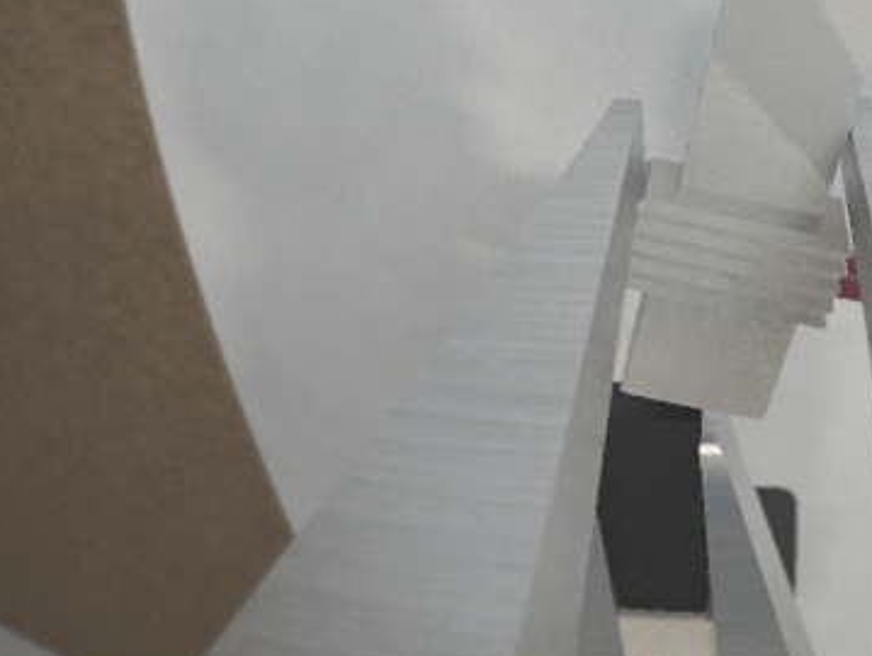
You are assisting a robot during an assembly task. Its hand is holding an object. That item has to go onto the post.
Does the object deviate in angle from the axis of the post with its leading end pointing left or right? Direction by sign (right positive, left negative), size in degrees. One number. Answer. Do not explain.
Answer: -14
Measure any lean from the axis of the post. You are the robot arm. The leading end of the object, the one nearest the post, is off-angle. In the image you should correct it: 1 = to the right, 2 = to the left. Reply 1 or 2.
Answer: 1
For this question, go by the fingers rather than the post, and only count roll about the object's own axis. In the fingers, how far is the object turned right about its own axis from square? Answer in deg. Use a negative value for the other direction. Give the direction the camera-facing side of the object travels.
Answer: -1
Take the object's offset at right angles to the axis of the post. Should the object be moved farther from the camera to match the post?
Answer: Yes
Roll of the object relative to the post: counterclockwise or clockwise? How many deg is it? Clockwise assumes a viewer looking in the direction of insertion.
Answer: 0°
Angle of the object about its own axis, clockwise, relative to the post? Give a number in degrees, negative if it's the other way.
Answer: 0
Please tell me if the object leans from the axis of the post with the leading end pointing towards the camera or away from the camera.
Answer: towards
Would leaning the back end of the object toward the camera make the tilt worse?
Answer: No
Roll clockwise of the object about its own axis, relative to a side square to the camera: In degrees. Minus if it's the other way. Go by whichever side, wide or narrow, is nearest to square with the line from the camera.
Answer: -7
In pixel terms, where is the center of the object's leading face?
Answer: (694, 381)
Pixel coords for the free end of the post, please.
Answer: (645, 400)
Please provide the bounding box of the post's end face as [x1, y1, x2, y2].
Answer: [587, 379, 703, 422]
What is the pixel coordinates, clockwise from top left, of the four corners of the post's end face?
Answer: (595, 379), (703, 384), (699, 422), (587, 416)
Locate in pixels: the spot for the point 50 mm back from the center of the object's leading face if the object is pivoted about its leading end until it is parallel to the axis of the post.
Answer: (685, 91)
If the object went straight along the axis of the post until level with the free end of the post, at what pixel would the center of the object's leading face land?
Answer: (695, 405)
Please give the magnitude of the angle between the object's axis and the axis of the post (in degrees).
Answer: 14°
